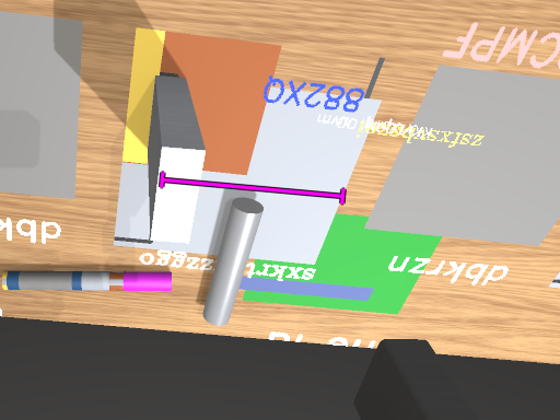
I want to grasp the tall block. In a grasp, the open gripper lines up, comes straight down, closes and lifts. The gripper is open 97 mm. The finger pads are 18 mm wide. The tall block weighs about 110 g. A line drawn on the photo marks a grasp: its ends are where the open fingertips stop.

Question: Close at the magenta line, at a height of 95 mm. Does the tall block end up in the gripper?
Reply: No
